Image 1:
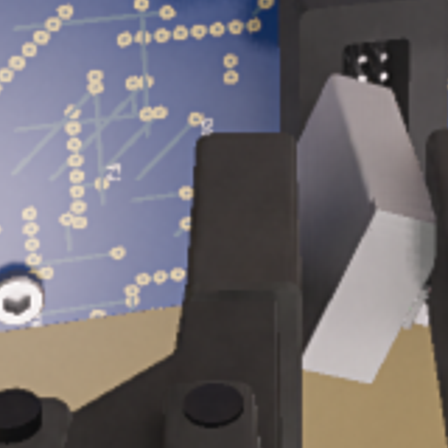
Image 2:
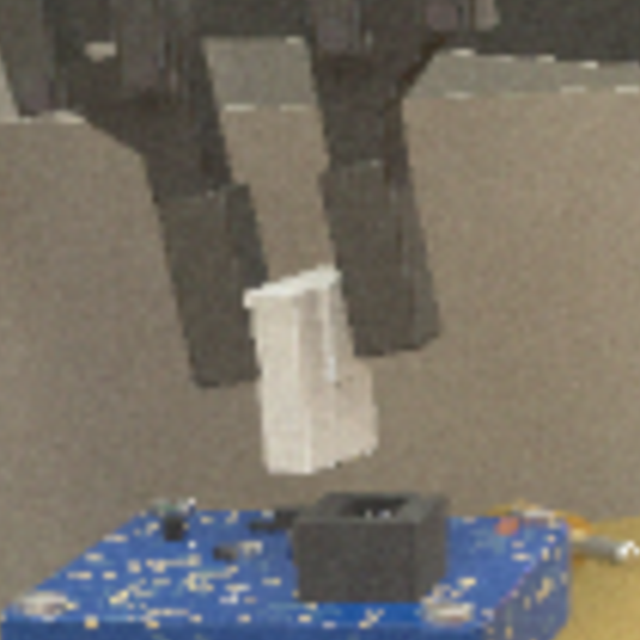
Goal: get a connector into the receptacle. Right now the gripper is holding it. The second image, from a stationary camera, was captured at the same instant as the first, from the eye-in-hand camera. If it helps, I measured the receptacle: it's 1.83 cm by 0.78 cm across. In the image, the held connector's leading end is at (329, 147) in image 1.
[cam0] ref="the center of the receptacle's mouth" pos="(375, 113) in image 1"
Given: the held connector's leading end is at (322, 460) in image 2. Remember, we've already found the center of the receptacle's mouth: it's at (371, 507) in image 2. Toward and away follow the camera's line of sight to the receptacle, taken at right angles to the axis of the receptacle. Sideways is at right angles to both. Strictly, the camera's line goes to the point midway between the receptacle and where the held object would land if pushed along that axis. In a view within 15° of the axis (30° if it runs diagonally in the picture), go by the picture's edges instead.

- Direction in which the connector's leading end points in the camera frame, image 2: [0.06, 0.96, 0.28]
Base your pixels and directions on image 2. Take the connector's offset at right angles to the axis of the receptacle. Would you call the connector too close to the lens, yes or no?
No
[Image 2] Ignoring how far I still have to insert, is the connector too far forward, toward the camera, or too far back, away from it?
It's too far back.
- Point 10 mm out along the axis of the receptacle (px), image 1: (399, 159)
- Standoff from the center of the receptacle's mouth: 6 mm
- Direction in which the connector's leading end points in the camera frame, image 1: [-0.17, -0.46, 0.87]
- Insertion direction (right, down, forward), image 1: [-0.24, -0.40, 0.89]
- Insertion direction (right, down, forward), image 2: [-0.01, 0.98, 0.22]
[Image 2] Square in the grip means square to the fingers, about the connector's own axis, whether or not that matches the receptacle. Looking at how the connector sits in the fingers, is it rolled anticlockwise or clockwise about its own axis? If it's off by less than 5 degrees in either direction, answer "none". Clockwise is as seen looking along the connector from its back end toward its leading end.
Clockwise
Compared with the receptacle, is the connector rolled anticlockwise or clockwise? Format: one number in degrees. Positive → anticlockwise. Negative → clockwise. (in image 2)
-22.3
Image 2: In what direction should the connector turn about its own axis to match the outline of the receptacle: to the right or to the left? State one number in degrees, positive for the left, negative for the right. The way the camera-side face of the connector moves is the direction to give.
-22.3
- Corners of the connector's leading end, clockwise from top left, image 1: (330, 71), (394, 88), (328, 220), (267, 205)
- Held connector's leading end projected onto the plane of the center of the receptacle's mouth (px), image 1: (316, 118)
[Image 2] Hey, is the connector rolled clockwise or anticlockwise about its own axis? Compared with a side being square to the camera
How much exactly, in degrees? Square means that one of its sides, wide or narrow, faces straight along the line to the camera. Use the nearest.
33.4 degrees clockwise
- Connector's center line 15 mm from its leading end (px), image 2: (312, 354)
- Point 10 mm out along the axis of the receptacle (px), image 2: (370, 436)
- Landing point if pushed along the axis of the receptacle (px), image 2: (323, 506)
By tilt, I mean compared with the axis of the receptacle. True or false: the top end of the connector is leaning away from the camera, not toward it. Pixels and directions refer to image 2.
False
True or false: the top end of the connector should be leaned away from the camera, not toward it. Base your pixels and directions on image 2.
True
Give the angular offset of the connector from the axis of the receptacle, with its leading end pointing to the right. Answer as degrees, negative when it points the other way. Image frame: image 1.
5.2
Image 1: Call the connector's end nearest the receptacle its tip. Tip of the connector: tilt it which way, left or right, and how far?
5.2° to the left
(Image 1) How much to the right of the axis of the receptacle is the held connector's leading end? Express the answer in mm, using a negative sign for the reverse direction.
-6
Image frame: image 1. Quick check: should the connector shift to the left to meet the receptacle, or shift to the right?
It should shift to the right.
